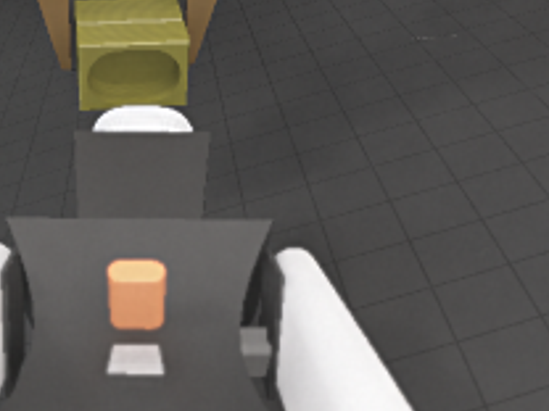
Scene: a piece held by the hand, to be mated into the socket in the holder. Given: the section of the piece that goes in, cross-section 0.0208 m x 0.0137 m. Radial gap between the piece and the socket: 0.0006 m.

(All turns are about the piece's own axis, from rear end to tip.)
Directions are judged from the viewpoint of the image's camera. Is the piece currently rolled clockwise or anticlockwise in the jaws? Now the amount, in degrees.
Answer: anticlockwise, 1 degree
